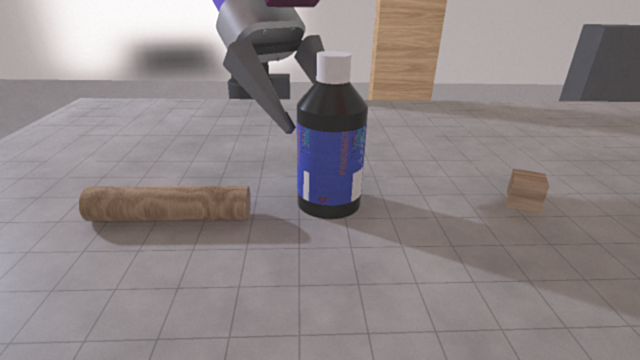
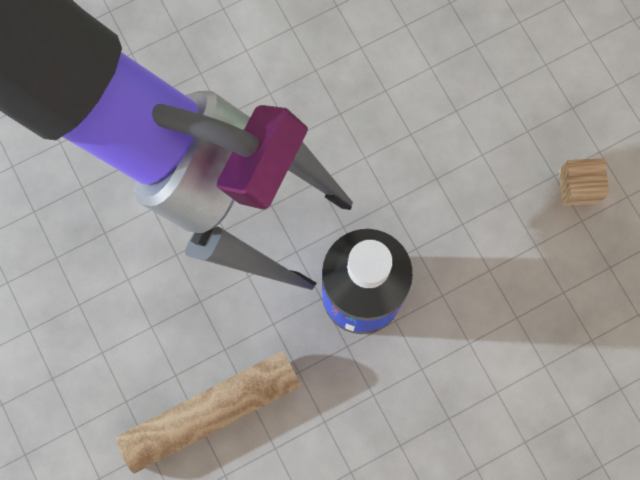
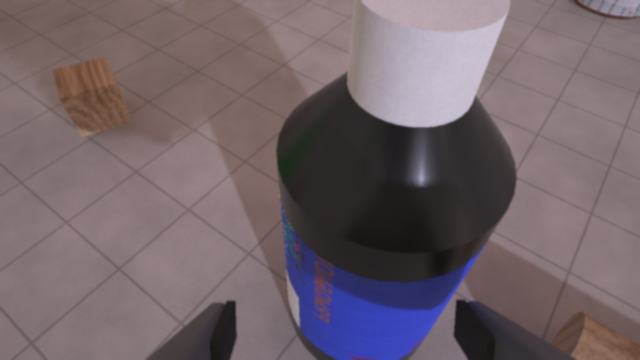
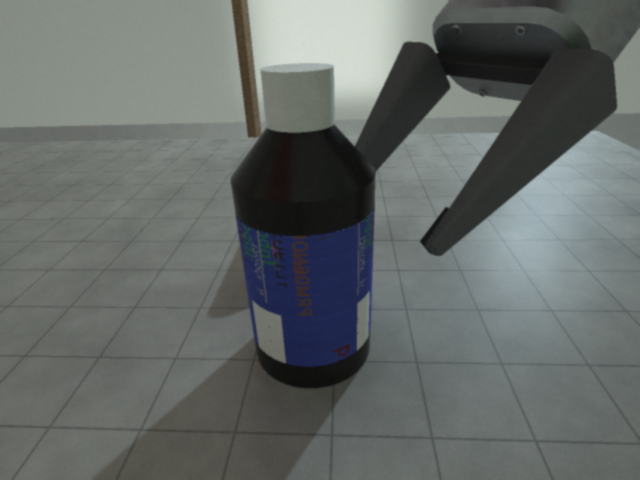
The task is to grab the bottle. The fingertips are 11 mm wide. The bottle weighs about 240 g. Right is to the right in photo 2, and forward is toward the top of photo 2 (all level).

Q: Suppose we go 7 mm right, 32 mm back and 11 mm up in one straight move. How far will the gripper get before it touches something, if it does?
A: About 23 mm
